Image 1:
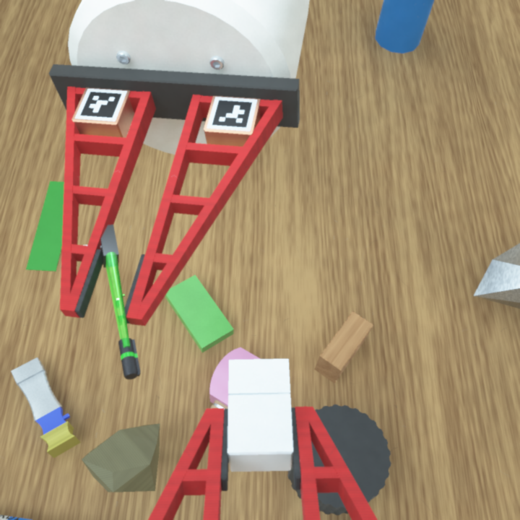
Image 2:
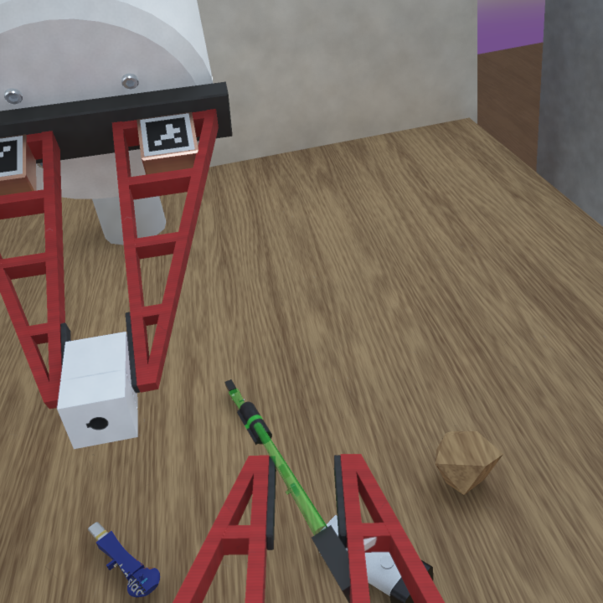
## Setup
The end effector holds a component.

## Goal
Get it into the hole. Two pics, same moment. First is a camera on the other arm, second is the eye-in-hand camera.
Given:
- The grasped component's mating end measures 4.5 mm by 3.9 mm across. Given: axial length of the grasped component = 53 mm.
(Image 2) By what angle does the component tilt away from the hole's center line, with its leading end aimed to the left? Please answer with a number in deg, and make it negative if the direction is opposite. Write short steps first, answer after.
Leading end at (245, 406)
30 mm back along its center line: (301, 499)
If it were straight, that would be at (264, 511)
The difference has a component of 37.6 px to the right
At about 4.76 px/mm, that's 37.6 / 4.76 = 7.9 mm
Its tail end leans asin(7.9 / 30) = 15° that way, so its leading end points to the left
So: 15
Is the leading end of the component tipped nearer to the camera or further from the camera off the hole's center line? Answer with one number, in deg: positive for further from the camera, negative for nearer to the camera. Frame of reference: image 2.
2
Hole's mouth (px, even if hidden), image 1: (259, 371)
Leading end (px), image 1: (131, 376)
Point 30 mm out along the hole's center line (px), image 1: (257, 278)
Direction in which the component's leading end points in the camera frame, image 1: [0.28, 0.77, -0.57]
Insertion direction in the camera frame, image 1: [0.02, 0.81, -0.59]
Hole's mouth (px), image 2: (98, 423)
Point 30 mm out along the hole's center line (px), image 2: (92, 535)
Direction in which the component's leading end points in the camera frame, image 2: [-0.45, -0.53, 0.72]
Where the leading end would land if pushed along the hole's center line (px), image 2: (245, 405)
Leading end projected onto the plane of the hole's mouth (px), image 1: (131, 378)
